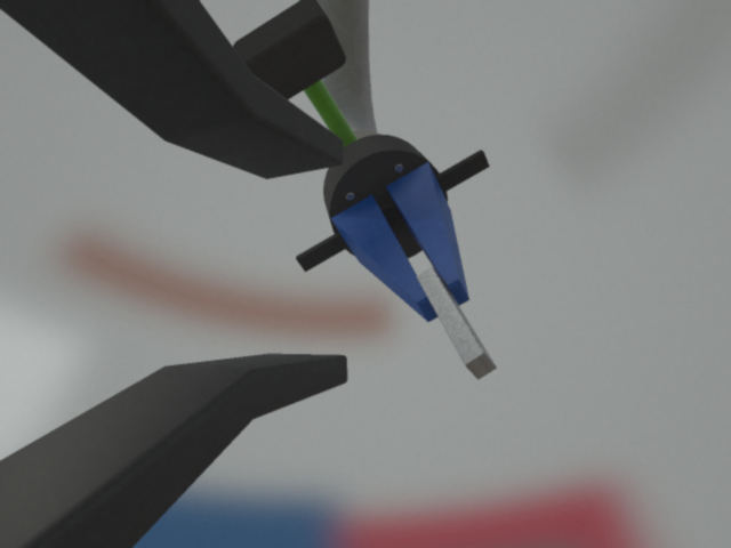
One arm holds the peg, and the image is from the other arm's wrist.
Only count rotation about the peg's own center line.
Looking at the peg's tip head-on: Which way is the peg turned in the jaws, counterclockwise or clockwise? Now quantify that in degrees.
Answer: Counterclockwise, 7.9 degrees
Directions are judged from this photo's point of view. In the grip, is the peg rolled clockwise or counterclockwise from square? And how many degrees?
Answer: Counterclockwise, 7.9 degrees
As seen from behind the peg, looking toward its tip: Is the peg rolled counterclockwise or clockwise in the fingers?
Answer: Clockwise
